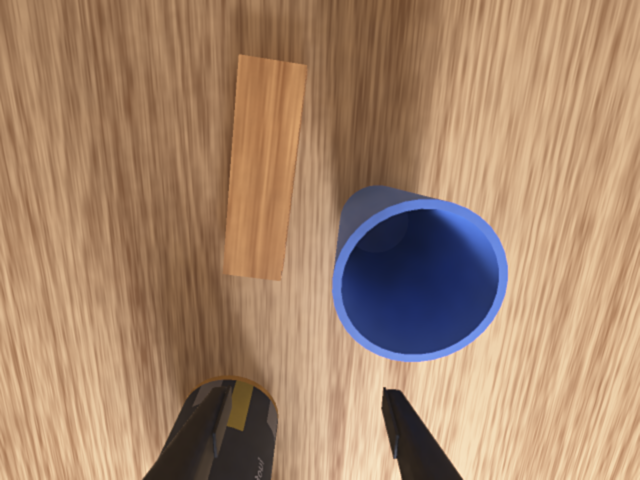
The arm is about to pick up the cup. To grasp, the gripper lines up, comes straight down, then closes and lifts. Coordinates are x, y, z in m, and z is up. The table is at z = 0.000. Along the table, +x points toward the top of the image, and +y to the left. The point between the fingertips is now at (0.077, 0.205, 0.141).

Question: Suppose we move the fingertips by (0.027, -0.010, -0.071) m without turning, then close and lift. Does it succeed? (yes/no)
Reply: yes

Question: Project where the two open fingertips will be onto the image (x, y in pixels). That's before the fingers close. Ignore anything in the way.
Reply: (280, 244) and (378, 246)
